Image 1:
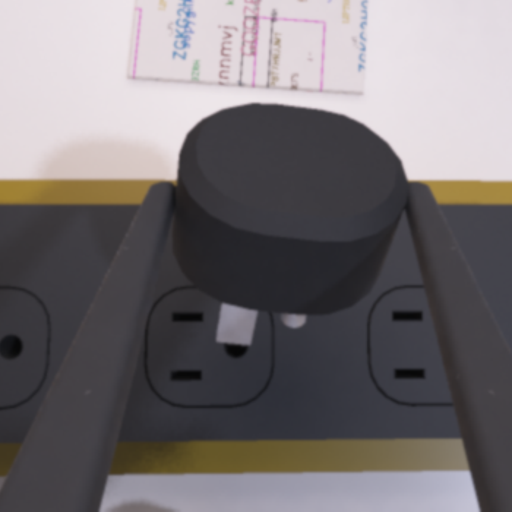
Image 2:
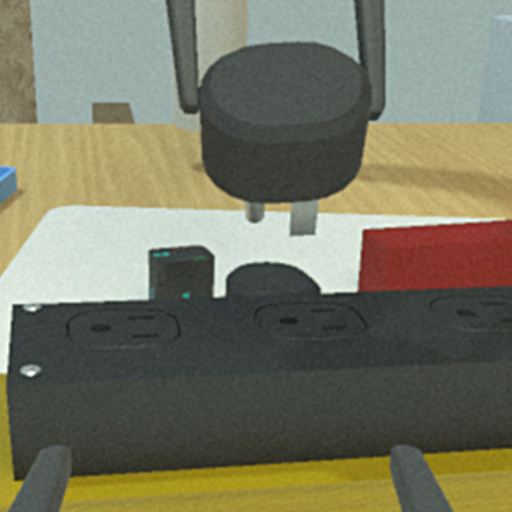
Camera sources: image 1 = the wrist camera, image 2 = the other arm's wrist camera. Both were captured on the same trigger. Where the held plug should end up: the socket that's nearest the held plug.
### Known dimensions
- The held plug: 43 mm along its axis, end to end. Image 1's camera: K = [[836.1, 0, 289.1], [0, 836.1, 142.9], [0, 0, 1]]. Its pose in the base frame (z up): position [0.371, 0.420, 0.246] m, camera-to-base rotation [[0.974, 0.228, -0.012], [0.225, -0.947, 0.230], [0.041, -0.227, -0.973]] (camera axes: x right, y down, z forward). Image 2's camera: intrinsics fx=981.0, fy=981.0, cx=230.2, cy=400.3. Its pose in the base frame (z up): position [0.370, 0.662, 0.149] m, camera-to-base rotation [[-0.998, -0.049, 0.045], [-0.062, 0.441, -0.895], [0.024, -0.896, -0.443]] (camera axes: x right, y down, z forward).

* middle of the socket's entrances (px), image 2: [310, 319]
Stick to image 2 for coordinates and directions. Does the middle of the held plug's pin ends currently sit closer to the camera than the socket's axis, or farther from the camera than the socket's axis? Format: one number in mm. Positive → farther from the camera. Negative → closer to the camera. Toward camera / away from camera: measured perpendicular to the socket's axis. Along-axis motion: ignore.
-8.5
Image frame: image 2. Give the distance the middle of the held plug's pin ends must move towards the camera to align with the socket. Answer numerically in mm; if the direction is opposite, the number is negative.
-8.5
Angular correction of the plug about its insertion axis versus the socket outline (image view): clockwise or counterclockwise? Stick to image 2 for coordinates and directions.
counterclockwise
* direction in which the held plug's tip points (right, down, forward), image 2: [0.00, 0.49, 0.87]
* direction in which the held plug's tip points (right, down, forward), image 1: [-0.15, 0.72, 0.68]
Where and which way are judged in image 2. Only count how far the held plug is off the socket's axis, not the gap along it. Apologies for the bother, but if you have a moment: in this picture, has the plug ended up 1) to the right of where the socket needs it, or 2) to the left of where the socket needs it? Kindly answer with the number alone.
2
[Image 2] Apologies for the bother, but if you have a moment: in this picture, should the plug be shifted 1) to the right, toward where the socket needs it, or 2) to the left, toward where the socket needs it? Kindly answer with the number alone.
1
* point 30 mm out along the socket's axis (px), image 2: [317, 209]
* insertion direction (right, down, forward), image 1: [-0.04, 0.23, 0.97]
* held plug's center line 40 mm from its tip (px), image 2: [285, 91]
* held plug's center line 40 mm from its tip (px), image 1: [294, 167]
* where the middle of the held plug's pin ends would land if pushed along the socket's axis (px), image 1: [261, 318]
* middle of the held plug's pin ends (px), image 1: [262, 315]
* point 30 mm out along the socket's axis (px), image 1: [201, 347]
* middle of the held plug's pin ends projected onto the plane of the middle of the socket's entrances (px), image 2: [273, 329]
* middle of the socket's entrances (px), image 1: [209, 345]
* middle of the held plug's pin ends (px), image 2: [278, 215]
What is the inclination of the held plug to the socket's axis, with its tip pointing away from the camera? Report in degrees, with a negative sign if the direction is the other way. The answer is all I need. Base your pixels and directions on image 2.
34.2
